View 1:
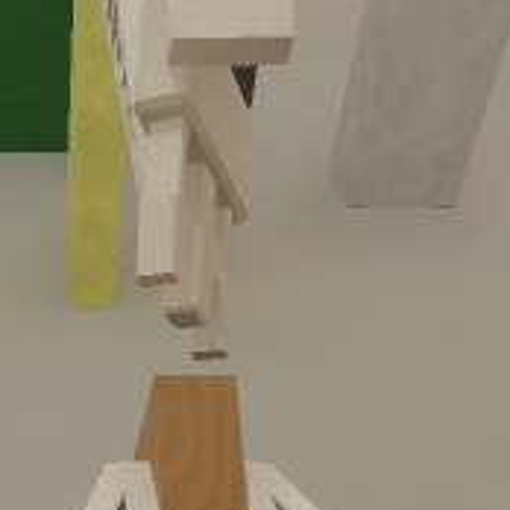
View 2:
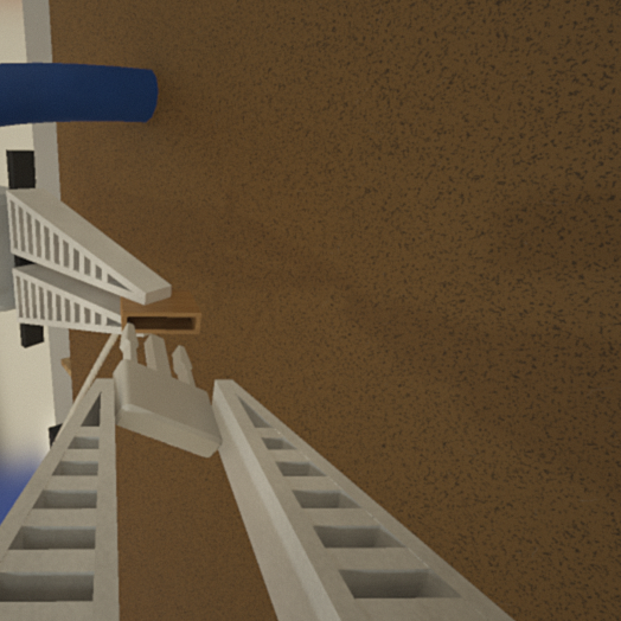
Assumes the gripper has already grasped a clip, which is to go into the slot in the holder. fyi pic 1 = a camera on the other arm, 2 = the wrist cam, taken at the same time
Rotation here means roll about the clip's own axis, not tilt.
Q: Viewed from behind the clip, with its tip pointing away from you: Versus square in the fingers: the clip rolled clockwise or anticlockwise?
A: clockwise
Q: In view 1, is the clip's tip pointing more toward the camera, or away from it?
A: toward
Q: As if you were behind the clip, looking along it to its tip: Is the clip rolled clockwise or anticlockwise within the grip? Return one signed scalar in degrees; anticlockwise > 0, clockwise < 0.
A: -26
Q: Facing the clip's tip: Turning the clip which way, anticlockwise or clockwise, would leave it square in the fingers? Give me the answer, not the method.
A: clockwise
